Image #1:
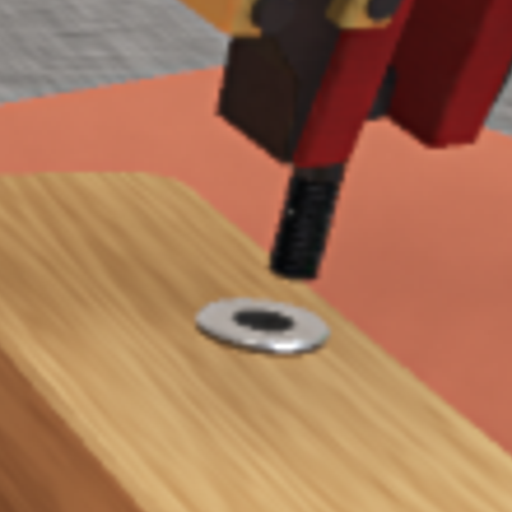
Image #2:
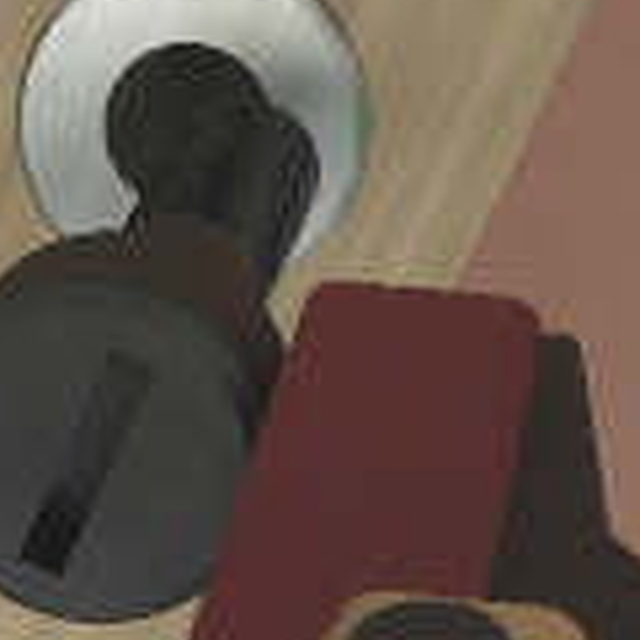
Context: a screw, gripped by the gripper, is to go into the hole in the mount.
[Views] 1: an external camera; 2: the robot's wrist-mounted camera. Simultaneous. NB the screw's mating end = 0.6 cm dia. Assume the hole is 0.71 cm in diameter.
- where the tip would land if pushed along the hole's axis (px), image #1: (285, 315)

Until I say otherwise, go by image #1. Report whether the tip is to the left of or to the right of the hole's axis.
right

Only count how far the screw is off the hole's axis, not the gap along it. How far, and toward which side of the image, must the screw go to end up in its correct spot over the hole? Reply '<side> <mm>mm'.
left 2.3mm
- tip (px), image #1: (292, 272)
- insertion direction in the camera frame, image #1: [-0.04, 0.92, 0.39]
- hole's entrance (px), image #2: (188, 127)
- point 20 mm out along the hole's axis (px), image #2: (53, 275)
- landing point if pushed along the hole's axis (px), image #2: (275, 132)
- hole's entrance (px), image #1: (263, 320)

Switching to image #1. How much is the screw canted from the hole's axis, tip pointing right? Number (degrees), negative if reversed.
-5

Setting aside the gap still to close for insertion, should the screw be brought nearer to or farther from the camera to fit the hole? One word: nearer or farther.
nearer

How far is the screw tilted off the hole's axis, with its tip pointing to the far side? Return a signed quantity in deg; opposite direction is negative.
+3

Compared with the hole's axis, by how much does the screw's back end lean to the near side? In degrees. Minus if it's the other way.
+3
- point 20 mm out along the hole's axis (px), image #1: (288, 151)
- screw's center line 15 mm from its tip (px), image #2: (162, 324)
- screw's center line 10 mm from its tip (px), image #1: (313, 190)
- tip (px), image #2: (248, 166)
